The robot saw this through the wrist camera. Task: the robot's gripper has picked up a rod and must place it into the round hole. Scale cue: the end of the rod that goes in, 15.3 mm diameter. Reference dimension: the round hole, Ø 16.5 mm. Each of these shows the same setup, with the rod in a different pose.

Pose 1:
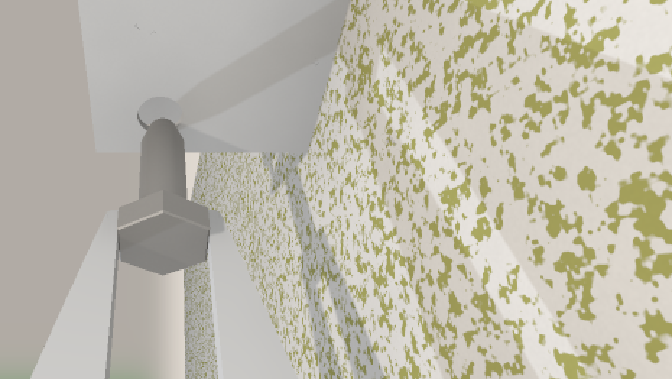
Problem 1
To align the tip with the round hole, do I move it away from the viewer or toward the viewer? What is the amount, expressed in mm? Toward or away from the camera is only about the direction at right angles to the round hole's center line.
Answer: 4.6 mm toward
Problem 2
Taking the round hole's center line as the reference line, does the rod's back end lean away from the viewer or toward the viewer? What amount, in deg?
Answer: 0 degrees
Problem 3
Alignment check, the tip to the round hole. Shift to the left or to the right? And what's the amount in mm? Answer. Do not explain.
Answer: 0.9 mm left
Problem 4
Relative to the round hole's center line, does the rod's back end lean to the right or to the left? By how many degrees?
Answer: 0 degrees
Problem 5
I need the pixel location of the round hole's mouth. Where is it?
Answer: (160, 115)
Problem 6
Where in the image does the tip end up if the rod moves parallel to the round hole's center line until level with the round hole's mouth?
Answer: (162, 126)

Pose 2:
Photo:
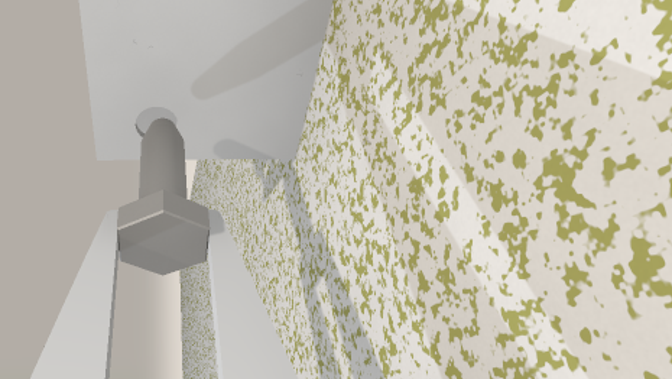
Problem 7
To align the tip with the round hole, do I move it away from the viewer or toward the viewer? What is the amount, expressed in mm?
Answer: 4.8 mm away
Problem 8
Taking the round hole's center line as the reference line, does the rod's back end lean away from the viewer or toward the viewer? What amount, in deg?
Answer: 2 degrees away
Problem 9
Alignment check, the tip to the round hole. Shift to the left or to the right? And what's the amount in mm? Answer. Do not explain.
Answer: 2.2 mm left
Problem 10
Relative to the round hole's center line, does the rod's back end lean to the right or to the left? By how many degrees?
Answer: 1 degree left
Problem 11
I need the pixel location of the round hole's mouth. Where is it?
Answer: (156, 124)
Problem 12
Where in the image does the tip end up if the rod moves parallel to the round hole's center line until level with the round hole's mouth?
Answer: (162, 114)

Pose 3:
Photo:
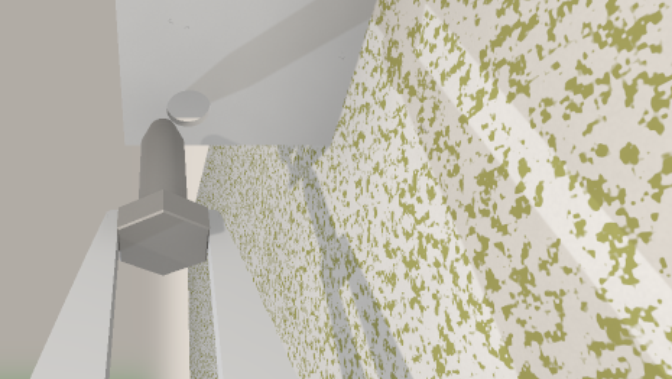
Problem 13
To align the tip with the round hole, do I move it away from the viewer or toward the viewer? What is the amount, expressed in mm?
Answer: 3.0 mm toward
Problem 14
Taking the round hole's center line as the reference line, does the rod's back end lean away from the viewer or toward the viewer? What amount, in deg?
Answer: 0 degrees
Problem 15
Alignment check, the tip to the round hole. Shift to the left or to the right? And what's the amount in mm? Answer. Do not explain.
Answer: 9.9 mm right
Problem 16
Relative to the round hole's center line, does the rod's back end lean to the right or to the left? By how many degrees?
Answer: 0 degrees
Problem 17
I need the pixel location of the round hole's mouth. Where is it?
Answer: (188, 109)
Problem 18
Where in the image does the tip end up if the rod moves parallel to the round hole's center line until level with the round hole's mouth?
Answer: (162, 116)

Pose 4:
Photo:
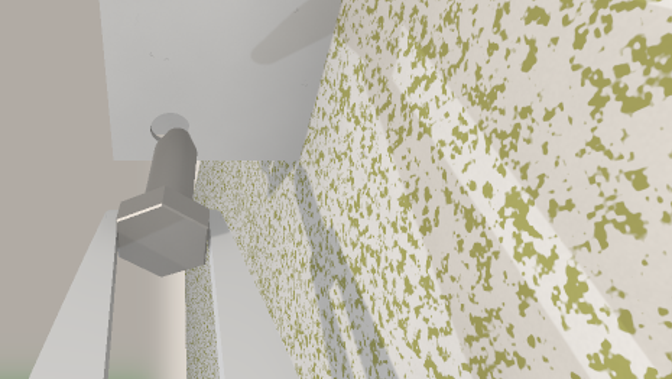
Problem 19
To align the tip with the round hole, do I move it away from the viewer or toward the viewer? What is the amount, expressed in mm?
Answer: 10.5 mm away
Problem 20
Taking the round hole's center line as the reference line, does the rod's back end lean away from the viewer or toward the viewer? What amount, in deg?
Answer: 6 degrees toward
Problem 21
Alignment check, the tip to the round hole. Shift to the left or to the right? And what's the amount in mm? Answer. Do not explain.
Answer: 2.9 mm left
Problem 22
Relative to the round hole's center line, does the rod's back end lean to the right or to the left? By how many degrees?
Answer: 6 degrees left
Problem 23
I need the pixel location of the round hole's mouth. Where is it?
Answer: (170, 129)
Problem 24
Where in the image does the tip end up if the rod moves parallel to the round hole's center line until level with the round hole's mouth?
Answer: (176, 108)

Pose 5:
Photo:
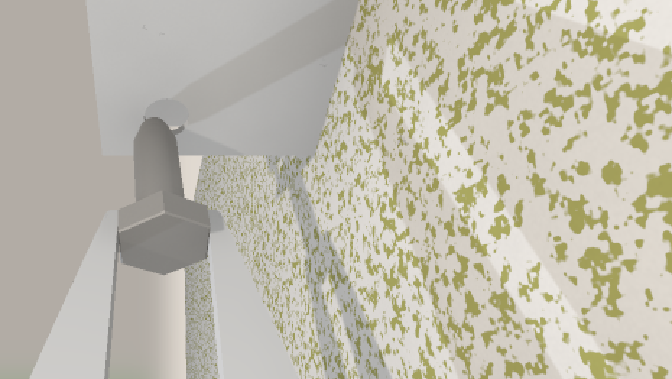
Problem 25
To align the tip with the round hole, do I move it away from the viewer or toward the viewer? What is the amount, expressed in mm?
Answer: 4.0 mm toward
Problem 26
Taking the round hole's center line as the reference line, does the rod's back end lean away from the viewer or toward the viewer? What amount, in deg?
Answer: 2 degrees away
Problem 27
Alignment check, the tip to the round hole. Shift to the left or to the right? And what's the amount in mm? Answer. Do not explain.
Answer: 4.8 mm right
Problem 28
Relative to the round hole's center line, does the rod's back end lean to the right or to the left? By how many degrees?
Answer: 4 degrees right
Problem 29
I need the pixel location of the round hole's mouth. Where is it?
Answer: (166, 118)
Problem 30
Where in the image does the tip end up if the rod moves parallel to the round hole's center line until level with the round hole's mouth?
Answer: (153, 126)

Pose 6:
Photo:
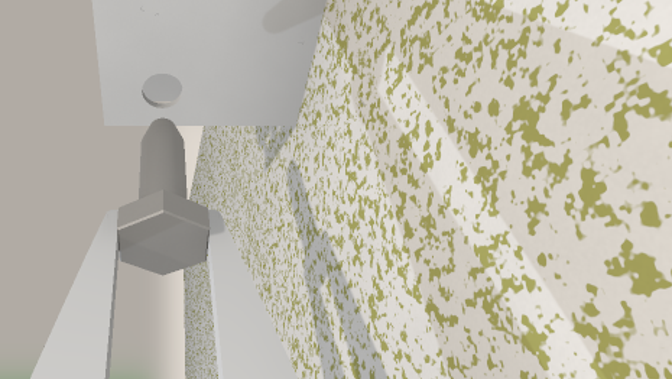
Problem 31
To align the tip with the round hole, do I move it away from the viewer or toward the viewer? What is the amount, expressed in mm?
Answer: 0.0 mm
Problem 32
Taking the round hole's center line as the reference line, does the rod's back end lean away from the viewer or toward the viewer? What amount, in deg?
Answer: 0 degrees
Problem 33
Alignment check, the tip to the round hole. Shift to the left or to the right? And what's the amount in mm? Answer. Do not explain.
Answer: 0.0 mm
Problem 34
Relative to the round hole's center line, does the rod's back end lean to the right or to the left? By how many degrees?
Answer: 0 degrees
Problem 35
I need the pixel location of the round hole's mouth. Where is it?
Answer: (162, 91)
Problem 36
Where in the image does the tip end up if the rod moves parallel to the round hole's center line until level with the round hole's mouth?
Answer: (162, 91)

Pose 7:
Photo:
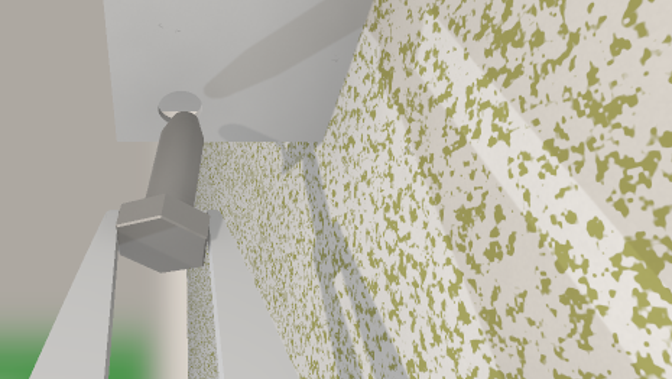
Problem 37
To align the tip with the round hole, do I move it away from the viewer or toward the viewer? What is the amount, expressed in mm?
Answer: 0.4 mm away
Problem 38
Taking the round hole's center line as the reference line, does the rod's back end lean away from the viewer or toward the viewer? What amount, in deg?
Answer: 1 degree toward
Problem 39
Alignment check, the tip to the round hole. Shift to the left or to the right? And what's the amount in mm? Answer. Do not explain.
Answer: 1.7 mm left
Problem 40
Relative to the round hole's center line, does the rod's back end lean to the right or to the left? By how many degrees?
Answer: 9 degrees left
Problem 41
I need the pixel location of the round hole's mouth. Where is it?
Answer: (180, 108)
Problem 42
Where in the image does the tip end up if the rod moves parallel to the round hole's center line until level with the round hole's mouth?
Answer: (184, 107)

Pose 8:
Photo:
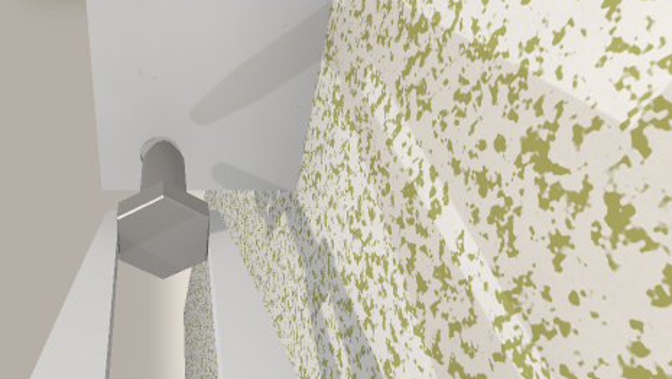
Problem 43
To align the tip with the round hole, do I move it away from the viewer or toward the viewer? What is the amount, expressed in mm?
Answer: 6.6 mm away
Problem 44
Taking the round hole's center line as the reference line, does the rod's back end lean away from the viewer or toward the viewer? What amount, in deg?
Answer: 4 degrees toward
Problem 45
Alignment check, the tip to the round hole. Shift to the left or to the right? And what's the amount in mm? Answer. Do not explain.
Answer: 1.2 mm left
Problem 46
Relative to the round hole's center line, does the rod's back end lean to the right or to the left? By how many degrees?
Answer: 0 degrees
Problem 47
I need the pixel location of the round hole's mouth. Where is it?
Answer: (160, 154)
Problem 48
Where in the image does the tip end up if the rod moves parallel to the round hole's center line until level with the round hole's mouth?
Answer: (163, 140)
